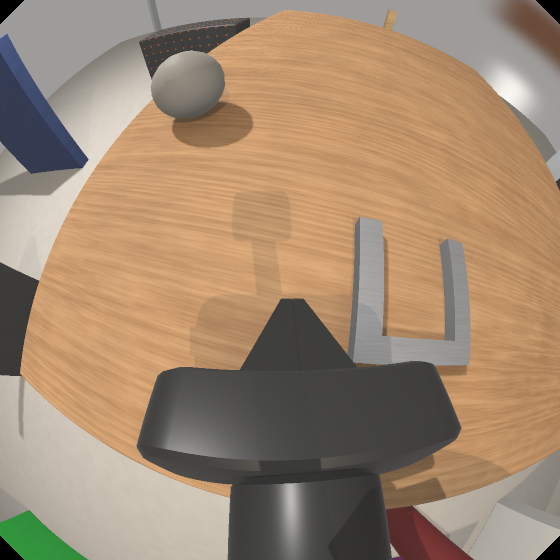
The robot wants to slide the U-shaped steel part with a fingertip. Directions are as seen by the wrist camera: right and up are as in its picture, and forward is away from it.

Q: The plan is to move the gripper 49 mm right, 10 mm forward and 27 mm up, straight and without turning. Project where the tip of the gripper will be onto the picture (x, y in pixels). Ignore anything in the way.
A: (367, 257)

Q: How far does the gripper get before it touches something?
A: About 30 mm

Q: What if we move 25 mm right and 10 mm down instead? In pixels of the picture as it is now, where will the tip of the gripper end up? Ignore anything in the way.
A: (335, 319)

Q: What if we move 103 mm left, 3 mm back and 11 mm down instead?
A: (129, 316)

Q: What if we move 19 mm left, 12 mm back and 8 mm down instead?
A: (256, 318)

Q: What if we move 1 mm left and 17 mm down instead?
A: (290, 330)
